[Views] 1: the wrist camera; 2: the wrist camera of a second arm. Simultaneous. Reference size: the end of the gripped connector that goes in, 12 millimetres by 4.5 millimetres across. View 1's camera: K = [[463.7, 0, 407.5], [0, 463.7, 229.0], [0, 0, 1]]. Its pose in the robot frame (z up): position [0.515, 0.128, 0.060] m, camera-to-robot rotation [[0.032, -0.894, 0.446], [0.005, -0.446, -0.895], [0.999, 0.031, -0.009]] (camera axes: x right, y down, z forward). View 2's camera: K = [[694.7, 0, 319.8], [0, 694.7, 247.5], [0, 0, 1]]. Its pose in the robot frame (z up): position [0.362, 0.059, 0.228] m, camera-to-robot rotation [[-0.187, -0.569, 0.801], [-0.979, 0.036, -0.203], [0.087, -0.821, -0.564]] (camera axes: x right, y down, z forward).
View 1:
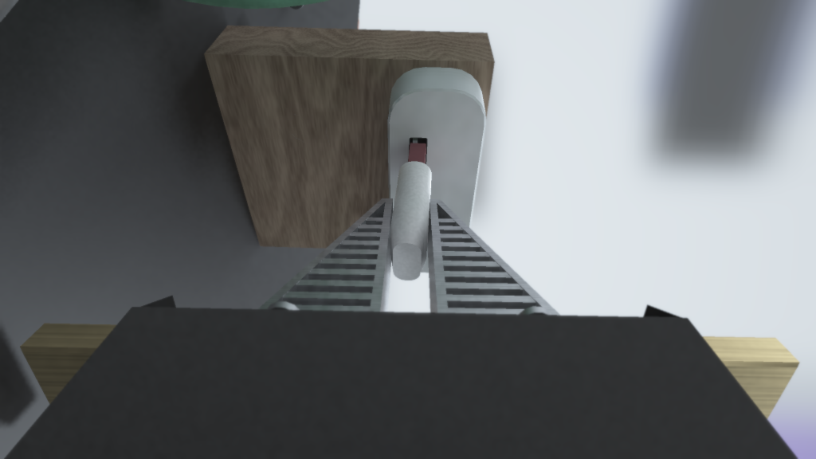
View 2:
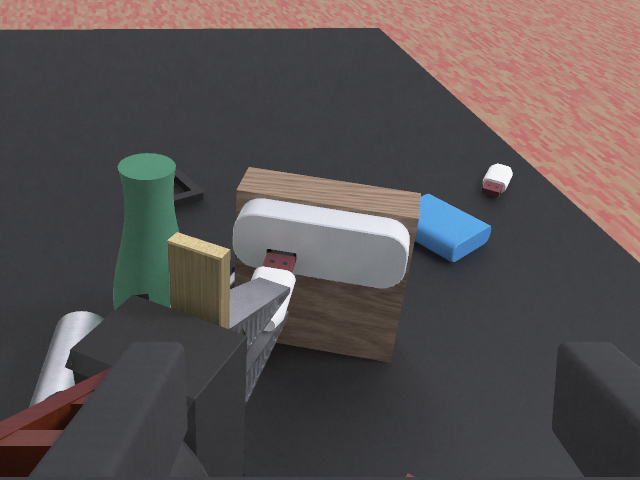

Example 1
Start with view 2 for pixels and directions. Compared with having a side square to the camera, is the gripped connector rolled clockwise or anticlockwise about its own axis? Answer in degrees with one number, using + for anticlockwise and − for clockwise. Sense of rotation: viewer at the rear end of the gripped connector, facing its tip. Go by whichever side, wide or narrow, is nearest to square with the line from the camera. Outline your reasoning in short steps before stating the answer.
Across its tip, its midline runs from [267, 256] to [295, 260]
Square to the camera, that would run from [267, 253] to [294, 263]
So it's rolled about 13° anticlockwise
Answer: 13
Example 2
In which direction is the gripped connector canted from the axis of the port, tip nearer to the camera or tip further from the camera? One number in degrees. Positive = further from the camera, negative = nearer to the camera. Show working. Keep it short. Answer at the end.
If it were straight, the gripped connector would be seen about 37° from end-on
It's seen about 39° from end-on
Its rear end leans 39 - 37 = 2° further from the camera, so its tip points nearer to the camera
Answer: -2
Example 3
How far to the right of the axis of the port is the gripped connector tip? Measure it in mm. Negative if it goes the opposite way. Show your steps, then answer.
Tip at [281, 258], port at [281, 256]
Gap along the axis ≈ 1.6 mm
Pushed straight in, it lands at [282, 256]
Its miss has a component of 0.8 px to the right
Scale that way ≈ 2.4 px/mm
Offset = 0.8 / 2.4 = 0.3 mm
Answer: 0.3
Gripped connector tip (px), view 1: [417, 160]
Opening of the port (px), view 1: [417, 156]
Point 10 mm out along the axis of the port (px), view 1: [417, 177]
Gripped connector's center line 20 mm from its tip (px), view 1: [412, 205]
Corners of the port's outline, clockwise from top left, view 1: [409, 137], [427, 137], [425, 174], [408, 173]
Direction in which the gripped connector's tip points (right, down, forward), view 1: [0.08, -0.68, 0.73]
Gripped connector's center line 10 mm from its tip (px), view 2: [276, 273]
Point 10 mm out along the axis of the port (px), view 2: [276, 269]
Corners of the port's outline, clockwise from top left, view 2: [266, 248], [296, 253], [295, 263], [266, 258]
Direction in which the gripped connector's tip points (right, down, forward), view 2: [0.17, -0.59, 0.79]
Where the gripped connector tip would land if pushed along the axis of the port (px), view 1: [417, 157]
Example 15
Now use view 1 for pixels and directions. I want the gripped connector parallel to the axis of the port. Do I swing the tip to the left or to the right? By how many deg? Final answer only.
3° left
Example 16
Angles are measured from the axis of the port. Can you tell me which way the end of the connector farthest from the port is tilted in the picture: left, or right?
Left
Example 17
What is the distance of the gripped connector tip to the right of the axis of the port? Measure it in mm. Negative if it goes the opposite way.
0.0
